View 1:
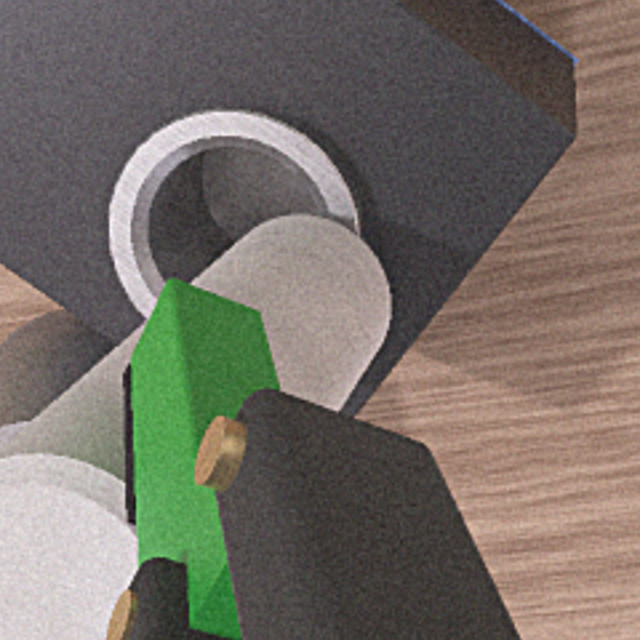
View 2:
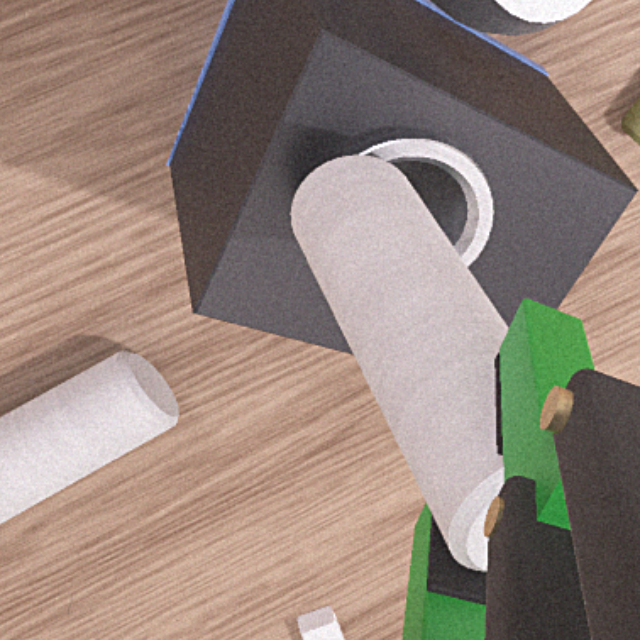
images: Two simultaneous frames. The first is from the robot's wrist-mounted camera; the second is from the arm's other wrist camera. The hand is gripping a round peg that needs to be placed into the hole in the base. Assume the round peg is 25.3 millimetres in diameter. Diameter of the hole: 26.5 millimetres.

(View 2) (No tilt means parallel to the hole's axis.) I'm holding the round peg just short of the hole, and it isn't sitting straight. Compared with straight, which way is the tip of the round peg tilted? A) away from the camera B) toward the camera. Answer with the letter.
B
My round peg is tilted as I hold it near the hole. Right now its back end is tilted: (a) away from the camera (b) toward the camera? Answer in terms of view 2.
a
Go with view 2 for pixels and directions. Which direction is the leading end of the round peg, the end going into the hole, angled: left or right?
left
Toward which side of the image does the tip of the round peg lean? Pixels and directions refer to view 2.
Left
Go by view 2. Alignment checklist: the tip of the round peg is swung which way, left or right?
left
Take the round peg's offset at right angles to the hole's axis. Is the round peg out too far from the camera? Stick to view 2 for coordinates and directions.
No
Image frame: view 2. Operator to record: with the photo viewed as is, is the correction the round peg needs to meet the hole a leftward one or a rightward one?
Rightward
